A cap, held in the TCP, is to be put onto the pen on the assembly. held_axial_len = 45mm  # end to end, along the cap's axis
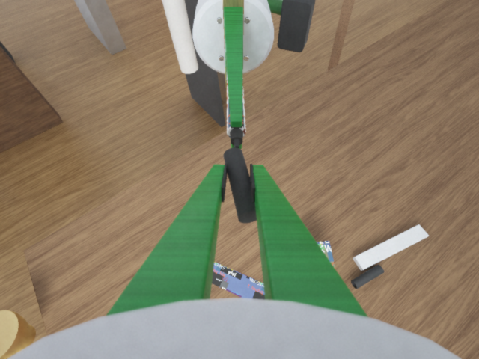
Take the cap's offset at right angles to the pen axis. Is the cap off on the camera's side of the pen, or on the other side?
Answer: the other side
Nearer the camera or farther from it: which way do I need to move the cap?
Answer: Nearer the camera.
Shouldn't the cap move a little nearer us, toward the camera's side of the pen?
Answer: Yes
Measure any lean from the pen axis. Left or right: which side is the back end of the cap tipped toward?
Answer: Right
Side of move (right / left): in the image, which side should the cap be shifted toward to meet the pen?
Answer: Right
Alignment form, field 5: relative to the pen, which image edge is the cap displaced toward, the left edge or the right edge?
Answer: Left edge
